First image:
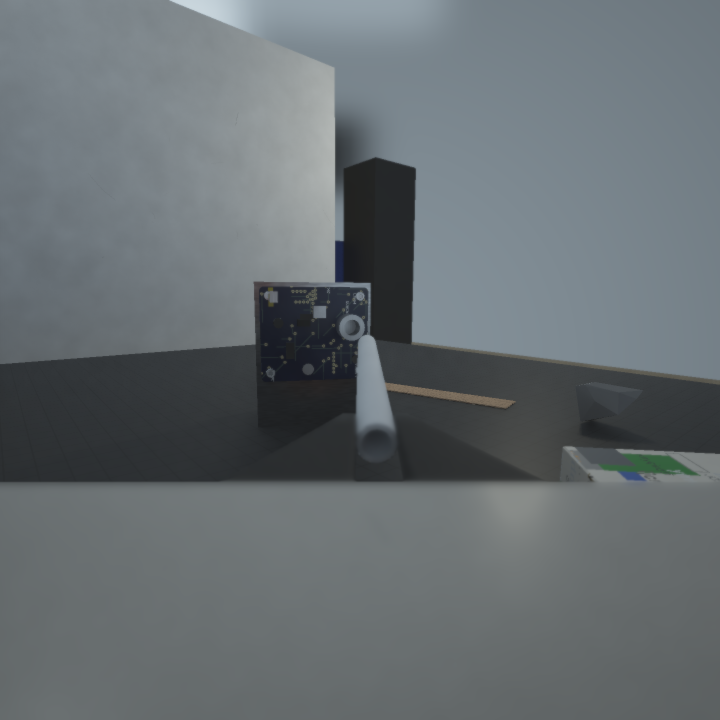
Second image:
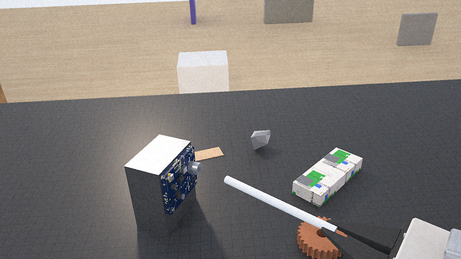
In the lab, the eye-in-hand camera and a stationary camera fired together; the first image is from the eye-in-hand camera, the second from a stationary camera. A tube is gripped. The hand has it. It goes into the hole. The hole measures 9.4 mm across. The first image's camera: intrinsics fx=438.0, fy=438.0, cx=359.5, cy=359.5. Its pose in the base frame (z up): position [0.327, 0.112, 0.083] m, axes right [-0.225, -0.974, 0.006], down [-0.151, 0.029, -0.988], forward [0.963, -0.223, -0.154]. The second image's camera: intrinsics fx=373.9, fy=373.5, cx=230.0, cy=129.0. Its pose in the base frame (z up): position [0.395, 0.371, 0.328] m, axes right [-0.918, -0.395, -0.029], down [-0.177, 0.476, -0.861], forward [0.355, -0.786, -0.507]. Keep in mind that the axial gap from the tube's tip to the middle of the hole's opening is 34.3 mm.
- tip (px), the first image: (366, 343)
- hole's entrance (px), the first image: (352, 327)
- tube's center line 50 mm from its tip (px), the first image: (368, 363)
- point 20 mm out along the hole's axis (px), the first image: (359, 330)
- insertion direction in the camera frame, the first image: [-0.22, -0.15, 0.96]
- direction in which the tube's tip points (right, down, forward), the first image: [0.00, -0.19, 0.98]
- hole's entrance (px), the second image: (199, 169)
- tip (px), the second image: (226, 179)
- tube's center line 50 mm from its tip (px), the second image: (262, 196)
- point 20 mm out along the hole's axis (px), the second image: (214, 173)
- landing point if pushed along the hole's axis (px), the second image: (200, 172)
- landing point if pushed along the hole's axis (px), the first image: (352, 337)

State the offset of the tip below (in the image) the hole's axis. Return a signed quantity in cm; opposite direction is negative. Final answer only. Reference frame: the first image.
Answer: 0.5

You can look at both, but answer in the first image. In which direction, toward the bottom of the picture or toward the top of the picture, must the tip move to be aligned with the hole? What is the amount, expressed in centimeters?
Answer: up, 0.5 cm

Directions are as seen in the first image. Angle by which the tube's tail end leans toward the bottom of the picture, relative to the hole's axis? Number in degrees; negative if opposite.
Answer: 2.2

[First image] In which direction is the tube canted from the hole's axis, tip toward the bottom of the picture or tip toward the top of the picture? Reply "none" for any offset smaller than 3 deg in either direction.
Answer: none

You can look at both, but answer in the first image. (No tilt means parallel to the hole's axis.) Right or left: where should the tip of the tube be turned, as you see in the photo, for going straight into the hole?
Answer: left

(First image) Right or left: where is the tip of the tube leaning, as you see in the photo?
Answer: right

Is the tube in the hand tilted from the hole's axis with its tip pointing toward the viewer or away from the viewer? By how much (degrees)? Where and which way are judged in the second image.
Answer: away, 8.4 deg

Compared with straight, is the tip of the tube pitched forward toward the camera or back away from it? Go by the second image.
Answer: The tip is pitched back away from the camera.

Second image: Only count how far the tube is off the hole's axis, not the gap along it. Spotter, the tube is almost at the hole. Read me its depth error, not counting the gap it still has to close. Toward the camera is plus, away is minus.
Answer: -4 mm

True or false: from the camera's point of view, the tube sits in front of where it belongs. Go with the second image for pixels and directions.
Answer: False

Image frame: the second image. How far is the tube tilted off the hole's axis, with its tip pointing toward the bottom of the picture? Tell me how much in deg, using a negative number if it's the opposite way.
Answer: -10.2

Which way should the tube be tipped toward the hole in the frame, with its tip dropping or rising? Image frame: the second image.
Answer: dropping

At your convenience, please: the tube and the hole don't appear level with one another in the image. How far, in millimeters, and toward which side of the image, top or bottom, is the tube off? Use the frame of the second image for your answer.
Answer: Toward the bottom, 4 mm
